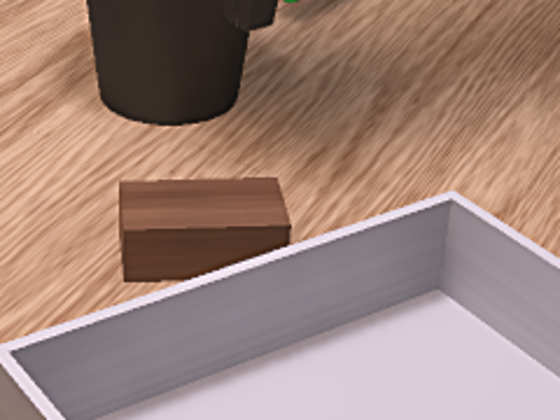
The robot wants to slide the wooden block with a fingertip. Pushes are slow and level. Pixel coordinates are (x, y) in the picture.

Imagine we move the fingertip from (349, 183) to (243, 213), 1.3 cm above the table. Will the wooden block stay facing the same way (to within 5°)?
Yes.

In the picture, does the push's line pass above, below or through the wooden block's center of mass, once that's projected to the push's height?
Through it

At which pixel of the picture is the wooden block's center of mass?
(201, 228)

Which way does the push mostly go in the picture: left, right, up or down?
left
